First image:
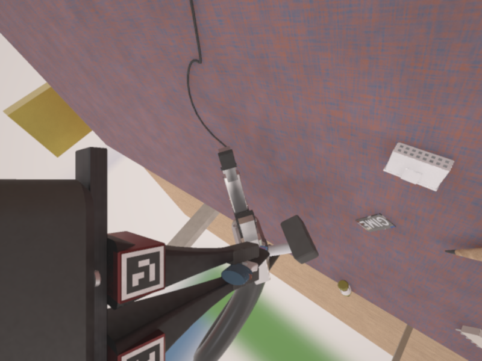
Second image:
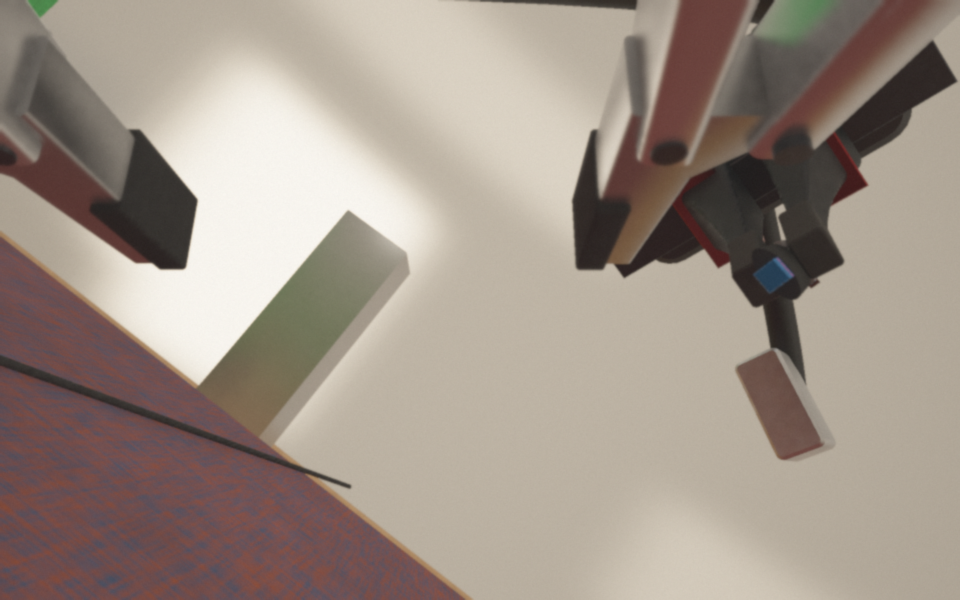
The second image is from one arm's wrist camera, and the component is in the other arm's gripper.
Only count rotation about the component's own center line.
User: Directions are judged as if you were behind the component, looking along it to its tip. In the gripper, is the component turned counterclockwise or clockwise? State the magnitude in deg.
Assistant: 9° clockwise

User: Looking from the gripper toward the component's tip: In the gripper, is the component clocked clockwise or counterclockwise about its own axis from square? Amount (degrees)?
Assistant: 9° clockwise

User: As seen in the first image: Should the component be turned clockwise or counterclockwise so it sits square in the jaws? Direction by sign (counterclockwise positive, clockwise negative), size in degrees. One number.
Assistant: 9
